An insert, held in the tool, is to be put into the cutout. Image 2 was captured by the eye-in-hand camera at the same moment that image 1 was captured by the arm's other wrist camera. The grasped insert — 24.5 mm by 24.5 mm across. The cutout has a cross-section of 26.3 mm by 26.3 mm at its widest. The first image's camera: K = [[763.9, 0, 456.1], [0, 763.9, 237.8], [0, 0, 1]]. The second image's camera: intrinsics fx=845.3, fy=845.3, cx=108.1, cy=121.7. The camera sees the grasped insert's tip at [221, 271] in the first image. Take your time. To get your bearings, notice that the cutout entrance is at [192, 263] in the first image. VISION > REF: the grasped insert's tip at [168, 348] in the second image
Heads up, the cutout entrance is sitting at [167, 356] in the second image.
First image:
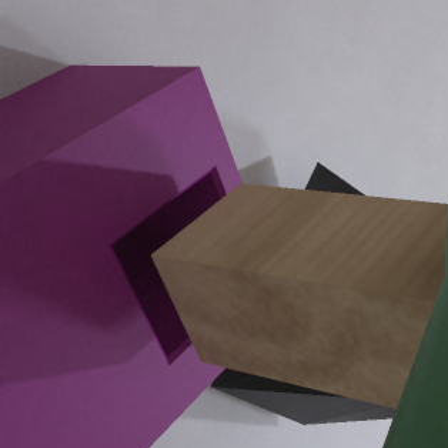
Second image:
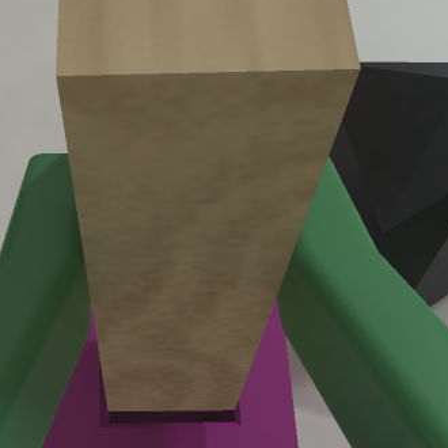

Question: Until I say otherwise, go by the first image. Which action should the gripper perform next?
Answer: It's lined up and straight, so slide it straight in.
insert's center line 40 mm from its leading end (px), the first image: [401, 301]
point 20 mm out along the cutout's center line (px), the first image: [272, 277]
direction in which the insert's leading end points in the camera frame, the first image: [-0.89, -0.11, 0.45]
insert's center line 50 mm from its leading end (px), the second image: [176, 247]
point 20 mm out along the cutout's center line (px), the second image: [169, 325]
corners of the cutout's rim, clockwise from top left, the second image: [104, 297], [225, 295], [235, 421], [104, 422]
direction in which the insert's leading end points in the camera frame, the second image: [0.04, 0.53, 0.85]
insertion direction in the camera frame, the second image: [0.04, 0.53, 0.85]
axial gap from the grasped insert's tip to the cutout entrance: 8.0 mm
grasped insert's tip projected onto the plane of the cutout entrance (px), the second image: [167, 359]
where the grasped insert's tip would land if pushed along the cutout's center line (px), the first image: [190, 265]
